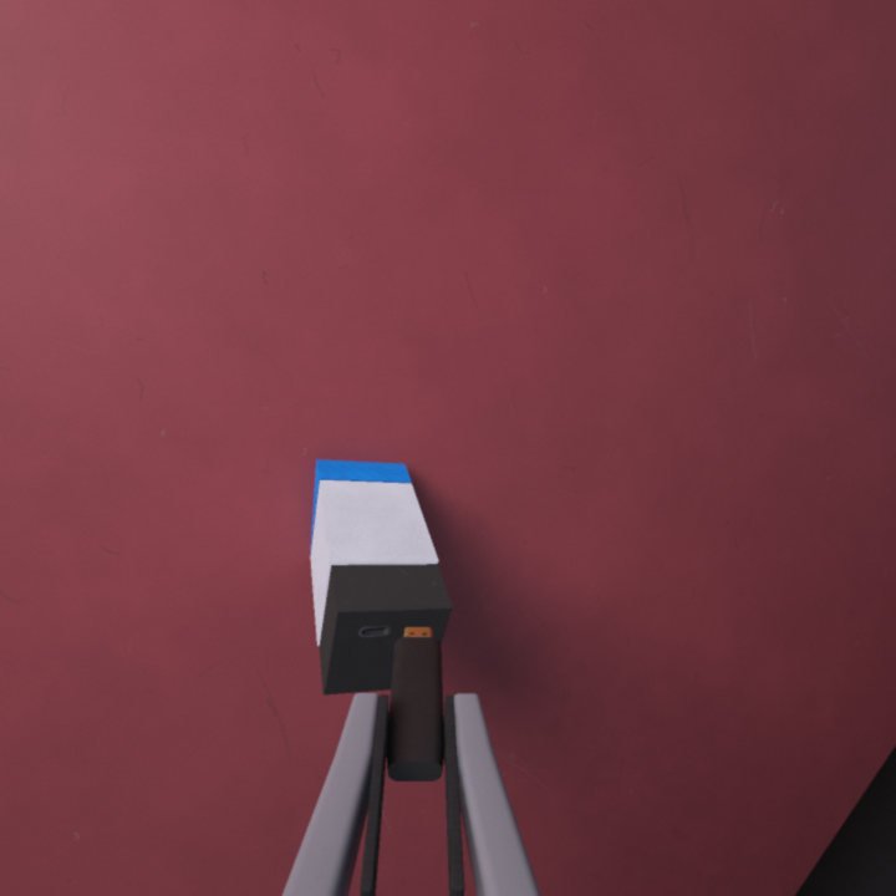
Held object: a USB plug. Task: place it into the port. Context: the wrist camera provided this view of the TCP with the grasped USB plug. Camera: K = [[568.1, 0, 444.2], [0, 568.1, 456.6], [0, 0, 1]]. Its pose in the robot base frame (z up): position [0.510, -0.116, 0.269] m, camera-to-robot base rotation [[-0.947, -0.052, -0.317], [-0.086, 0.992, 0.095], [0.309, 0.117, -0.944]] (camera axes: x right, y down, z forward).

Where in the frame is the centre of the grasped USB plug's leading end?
[418, 630]
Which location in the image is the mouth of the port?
[375, 631]
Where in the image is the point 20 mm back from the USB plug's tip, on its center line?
[417, 678]
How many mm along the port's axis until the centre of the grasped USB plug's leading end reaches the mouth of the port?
10 mm
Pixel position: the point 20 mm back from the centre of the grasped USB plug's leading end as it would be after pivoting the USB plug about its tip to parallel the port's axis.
[433, 687]
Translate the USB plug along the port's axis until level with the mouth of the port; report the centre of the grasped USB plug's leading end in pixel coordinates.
[411, 604]
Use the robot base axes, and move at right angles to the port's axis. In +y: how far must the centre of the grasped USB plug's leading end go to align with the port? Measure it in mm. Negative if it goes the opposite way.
10
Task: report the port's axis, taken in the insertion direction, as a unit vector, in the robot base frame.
[0.00, -0.42, -0.91]
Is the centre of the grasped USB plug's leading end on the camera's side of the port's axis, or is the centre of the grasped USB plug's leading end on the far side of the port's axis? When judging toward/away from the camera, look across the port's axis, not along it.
Camera's side
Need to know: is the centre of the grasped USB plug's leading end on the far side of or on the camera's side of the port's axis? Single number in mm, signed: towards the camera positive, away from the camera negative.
8
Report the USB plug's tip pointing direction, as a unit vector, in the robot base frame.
[-0.25, -0.25, -0.93]
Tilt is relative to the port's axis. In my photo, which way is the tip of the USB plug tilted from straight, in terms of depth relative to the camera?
Away from the camera
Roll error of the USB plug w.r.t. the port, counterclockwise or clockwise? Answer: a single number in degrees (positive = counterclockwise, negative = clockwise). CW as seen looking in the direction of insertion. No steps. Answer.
9
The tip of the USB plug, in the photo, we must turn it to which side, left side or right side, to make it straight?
left
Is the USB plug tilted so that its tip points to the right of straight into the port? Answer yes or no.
yes
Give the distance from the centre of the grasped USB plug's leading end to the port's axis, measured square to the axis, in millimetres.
15 mm
